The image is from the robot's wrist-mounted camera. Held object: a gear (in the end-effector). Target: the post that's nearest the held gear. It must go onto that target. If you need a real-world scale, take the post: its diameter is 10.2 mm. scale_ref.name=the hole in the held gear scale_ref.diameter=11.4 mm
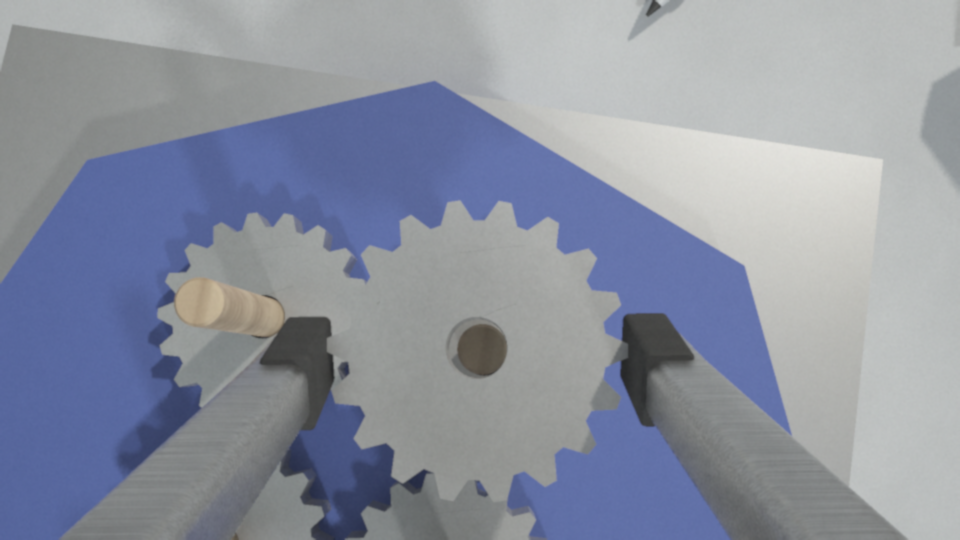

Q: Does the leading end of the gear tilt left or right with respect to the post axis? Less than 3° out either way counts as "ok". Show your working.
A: Leading end at [478, 348]
10 mm back along its center line: [476, 347]
If it were straight, that would be at [477, 347]
The difference has a component of 0.9 px left
At about 5.45 px/mm, that's 0.9 / 5.45 = 0.2 mm
Its back end leans asin(0.2 / 10) = 1° that way, so its leading end points right
Answer: ok
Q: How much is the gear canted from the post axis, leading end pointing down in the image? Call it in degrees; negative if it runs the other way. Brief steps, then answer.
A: Leading end at [478, 348]
10 mm back along its center line: [476, 347]
If it were straight, that would be at [477, 347]
The difference has a component of 0.5 px down in the image
At about 5.48 px/mm, that's 0.5 / 5.48 = 0.1 mm
Its back end leans asin(0.1 / 10) = 1° that way, so its leading end points up in the image
Answer: -1
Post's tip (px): [482, 349]
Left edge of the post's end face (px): [460, 349]
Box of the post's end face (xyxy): [460, 326, 504, 371]
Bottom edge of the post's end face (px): [482, 371]
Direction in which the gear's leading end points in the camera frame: [0.03, 0.12, 0.99]
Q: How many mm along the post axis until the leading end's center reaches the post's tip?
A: Hard to tell from nearly end-on: probably 0 to 8 mm. A look from the side would help.
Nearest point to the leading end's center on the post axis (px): [482, 348]
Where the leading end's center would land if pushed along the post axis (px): [478, 349]
